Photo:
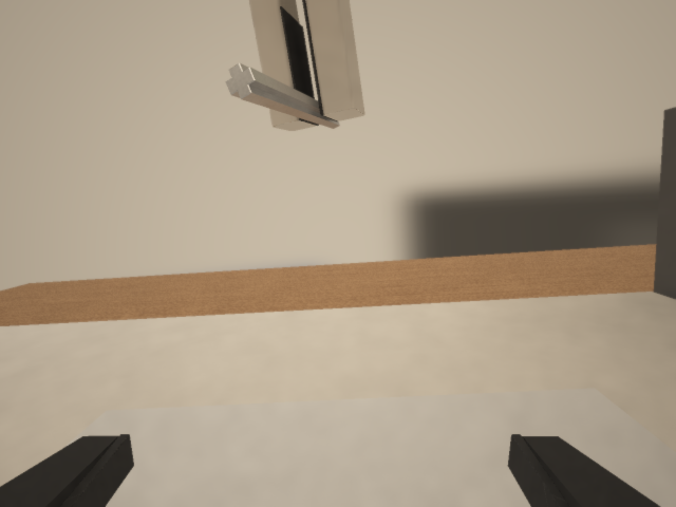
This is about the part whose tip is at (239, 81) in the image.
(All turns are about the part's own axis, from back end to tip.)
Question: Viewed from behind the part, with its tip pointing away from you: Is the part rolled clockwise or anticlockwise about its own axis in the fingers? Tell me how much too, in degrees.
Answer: 14 deg clockwise
